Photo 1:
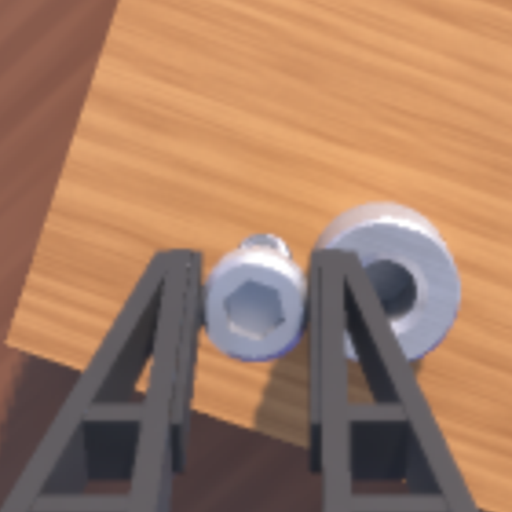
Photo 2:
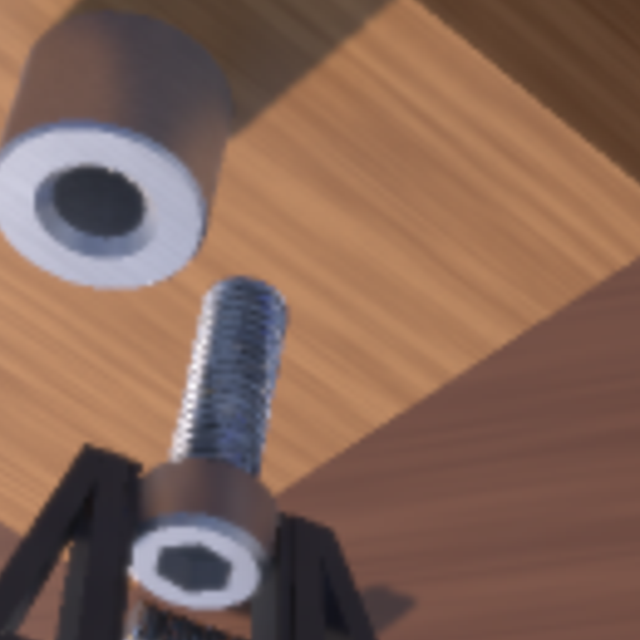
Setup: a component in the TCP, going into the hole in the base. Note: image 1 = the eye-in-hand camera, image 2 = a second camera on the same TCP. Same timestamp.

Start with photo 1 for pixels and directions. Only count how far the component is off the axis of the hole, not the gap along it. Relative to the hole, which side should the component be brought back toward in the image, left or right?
Right
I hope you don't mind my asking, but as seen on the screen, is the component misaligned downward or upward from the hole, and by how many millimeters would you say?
Upward, 3.2 mm
